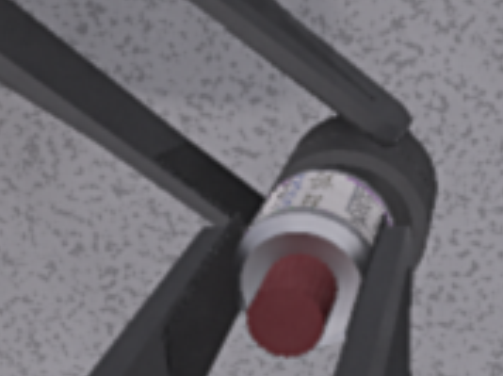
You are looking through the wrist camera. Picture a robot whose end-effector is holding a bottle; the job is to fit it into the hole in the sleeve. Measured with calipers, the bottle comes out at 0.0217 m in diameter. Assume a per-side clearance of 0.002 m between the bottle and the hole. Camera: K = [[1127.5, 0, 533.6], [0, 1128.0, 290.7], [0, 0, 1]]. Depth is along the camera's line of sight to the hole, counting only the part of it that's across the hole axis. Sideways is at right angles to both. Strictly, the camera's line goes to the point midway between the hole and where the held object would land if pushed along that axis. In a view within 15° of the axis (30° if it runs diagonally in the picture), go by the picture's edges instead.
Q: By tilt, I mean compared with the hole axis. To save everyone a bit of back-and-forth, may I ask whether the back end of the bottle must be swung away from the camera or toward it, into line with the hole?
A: Away

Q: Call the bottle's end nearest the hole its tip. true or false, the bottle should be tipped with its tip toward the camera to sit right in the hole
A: true

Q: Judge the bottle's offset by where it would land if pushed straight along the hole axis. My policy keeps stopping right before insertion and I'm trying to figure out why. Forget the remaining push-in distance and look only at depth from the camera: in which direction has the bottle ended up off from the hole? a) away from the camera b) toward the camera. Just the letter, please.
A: b

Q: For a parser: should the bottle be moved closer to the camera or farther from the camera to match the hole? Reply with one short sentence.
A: It should be moved farther from the camera.

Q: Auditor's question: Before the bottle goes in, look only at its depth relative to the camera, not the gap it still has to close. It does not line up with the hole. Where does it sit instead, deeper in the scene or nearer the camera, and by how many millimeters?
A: Nearer the camera, 10.4 mm
